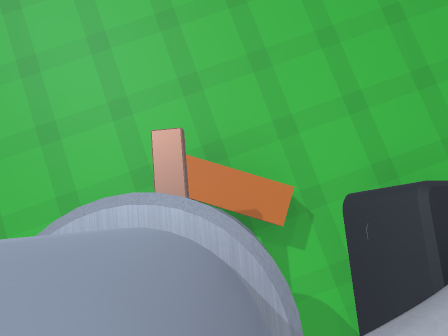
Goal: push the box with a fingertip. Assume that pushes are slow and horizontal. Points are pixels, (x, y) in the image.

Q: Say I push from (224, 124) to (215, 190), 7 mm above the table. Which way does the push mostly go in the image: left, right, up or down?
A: down

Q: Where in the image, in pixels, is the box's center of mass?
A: (233, 191)

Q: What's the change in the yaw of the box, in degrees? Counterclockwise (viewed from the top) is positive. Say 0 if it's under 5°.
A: 36
